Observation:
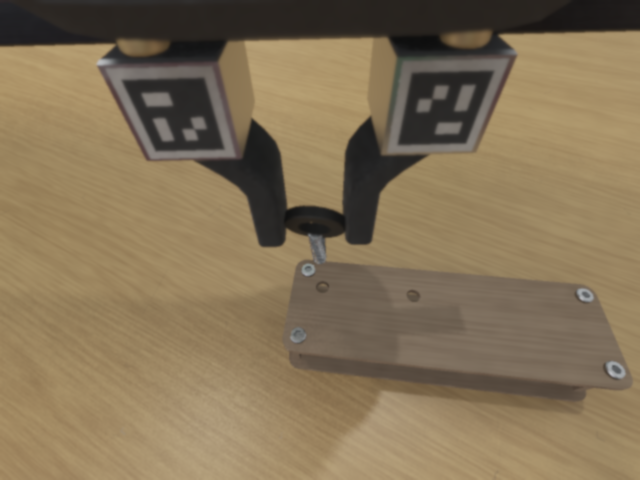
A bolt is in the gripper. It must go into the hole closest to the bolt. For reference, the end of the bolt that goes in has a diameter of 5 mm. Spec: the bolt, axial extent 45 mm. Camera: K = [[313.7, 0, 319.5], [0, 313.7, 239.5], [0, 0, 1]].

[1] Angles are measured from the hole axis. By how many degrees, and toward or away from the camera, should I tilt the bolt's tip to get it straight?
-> 19 degrees, toward the camera.
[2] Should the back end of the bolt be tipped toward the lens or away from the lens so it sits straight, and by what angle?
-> Away from the lens, 19°
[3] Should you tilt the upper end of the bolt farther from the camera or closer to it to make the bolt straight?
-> farther
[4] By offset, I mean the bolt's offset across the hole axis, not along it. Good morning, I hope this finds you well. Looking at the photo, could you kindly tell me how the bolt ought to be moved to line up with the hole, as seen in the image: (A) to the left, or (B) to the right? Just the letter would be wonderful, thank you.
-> B
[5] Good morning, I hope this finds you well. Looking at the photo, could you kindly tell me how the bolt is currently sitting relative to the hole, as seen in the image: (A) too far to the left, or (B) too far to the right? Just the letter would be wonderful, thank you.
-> A
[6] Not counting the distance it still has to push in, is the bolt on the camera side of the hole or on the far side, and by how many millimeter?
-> On the far side, 5.3 mm.
